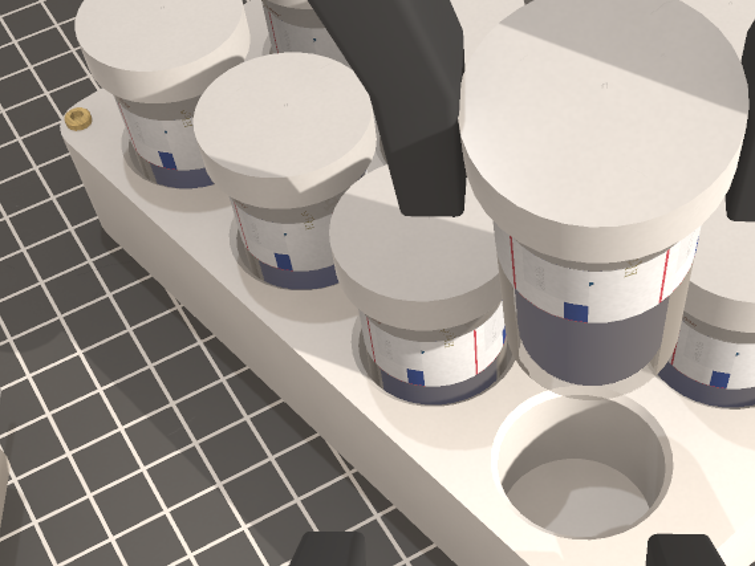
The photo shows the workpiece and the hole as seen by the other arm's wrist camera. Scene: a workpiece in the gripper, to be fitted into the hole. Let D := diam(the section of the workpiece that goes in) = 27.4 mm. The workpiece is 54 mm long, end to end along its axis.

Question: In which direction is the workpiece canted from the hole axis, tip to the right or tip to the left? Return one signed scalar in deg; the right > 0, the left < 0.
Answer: 1
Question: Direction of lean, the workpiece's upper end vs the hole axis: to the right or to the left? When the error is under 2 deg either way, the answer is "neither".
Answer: neither
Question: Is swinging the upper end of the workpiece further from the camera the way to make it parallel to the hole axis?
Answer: yes
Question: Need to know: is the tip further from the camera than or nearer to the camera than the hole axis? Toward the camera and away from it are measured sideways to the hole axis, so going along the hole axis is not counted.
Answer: further
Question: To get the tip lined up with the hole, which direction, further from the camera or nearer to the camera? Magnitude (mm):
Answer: nearer, 5 mm
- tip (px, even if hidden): (591, 323)
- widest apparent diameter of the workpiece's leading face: 156 px
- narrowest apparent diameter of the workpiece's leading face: 139 px
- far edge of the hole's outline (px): (587, 391)
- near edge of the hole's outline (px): (574, 533)
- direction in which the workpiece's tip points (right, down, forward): [0.08, 0.31, 0.95]
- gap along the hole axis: 32 mm
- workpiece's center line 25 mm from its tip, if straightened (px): (602, 209)
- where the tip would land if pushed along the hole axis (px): (581, 435)
